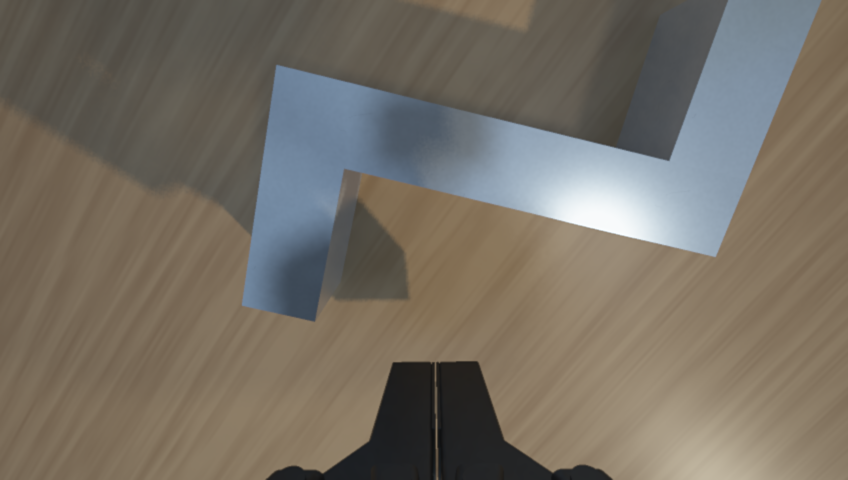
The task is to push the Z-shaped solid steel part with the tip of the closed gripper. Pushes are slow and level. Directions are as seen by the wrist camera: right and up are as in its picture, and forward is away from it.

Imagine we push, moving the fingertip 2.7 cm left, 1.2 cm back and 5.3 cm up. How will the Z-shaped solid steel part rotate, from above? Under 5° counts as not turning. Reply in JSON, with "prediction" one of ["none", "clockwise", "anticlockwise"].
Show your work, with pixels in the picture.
The push goes from [435, 385] to [297, 131].
In the picture, it goes mostly up.
The center of mass is at [495, 161]. Projected to the push's height, it's at [499, 163].
The push's line passes left of the center of mass.
Pushing up, left of the center of mass, turns it clockwise.
Answer: {"prediction": "clockwise"}

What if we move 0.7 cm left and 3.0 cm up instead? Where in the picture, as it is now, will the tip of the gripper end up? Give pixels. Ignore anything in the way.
[405, 249]

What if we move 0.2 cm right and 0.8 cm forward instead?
[441, 373]

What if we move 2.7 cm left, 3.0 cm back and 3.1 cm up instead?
[263, 248]

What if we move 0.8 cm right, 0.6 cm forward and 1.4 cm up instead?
[471, 314]

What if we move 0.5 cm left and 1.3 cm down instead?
[413, 445]
